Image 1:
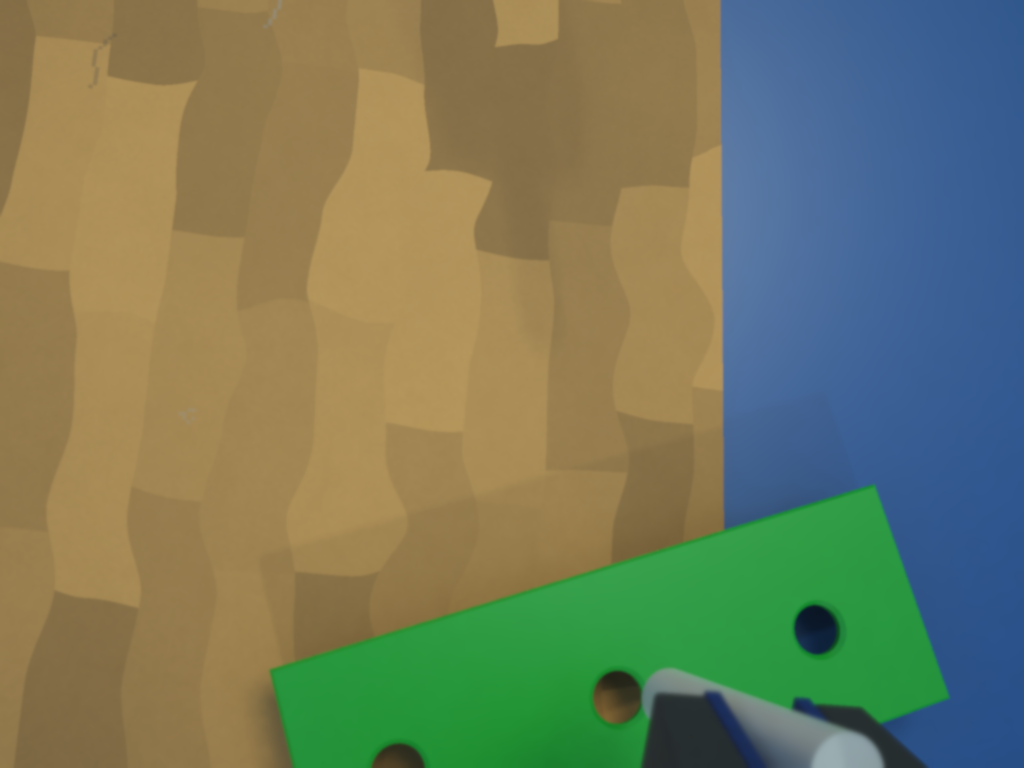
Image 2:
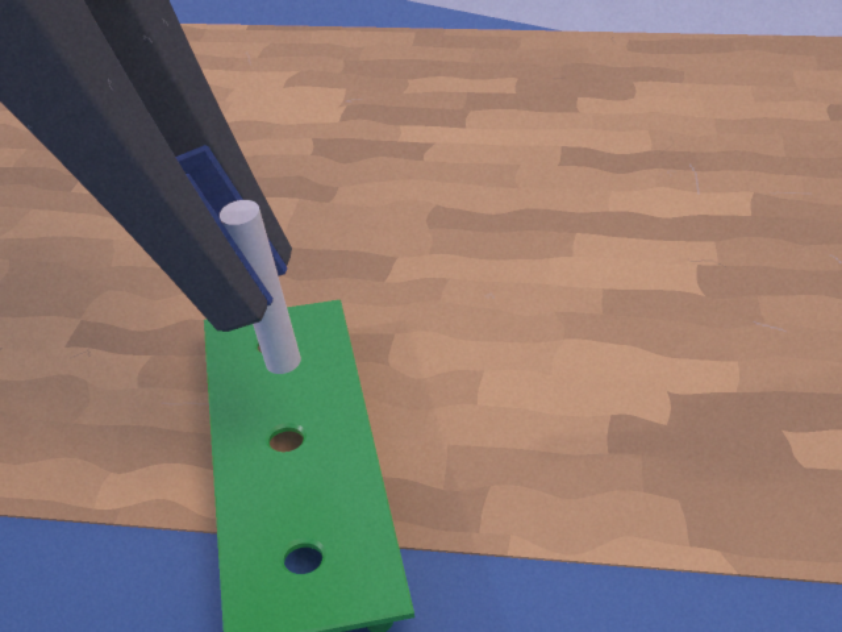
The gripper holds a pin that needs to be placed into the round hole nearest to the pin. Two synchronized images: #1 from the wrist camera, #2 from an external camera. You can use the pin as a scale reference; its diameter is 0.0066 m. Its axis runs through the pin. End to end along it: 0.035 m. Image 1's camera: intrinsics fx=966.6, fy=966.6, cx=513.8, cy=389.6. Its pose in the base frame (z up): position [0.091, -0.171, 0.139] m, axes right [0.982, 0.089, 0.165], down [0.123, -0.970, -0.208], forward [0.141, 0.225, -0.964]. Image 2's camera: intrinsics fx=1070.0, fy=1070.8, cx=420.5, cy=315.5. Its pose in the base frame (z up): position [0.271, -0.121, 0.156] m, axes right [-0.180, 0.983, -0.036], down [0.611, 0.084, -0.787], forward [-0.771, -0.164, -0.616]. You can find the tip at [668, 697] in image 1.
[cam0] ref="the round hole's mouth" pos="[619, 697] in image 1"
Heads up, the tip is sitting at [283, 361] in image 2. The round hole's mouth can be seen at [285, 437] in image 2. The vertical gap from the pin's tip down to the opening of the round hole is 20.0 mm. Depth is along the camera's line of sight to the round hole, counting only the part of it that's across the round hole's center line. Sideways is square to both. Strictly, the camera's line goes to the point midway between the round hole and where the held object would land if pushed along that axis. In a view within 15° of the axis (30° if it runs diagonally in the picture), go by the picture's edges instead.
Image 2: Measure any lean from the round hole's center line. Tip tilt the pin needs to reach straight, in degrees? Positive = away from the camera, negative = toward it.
-4°
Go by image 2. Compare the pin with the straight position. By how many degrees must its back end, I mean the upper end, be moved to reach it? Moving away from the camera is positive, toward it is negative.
+4°
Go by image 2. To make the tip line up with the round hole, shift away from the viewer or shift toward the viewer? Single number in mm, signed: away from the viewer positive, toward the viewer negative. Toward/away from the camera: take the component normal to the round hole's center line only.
0.8
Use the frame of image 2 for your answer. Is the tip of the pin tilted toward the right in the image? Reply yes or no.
yes
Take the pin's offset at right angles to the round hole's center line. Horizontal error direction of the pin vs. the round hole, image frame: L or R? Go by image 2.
R
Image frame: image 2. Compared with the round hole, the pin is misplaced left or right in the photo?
Right
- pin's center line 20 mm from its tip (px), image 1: [755, 735]
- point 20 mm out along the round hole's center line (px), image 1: [667, 715]
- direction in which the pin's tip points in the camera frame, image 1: [-0.25, 0.13, 0.96]
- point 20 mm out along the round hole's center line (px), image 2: [273, 360]
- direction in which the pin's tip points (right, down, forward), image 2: [0.12, 0.73, 0.68]
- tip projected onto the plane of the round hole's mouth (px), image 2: [294, 438]
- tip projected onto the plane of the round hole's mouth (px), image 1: [621, 683]
